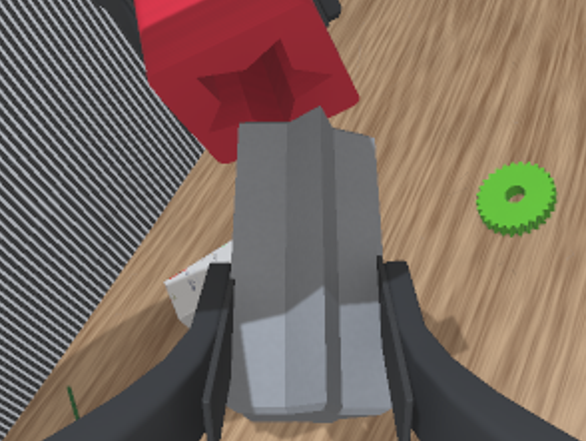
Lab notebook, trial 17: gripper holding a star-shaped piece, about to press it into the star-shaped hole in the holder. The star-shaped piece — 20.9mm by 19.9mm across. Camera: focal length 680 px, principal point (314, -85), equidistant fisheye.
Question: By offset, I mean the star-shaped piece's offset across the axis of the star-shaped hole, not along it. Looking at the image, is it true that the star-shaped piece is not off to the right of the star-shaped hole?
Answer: No
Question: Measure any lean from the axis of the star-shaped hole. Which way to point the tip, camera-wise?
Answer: Away from the camera.
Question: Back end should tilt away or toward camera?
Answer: toward
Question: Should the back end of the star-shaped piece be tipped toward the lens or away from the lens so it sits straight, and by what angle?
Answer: Toward the lens, 4°
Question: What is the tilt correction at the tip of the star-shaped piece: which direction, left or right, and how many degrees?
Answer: Left, 18°
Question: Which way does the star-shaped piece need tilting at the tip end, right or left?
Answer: Left
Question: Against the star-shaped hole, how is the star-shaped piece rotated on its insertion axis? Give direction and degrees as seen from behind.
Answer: Anticlockwise 4°
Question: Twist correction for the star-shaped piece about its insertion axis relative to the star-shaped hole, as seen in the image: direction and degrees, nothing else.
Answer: clockwise 4°
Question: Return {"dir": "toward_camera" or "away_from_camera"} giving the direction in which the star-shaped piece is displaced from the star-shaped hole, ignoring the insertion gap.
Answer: {"dir": "away_from_camera"}
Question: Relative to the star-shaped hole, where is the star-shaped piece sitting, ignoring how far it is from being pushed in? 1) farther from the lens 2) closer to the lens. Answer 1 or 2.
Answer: 1
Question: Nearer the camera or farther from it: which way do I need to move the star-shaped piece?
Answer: Nearer the camera.
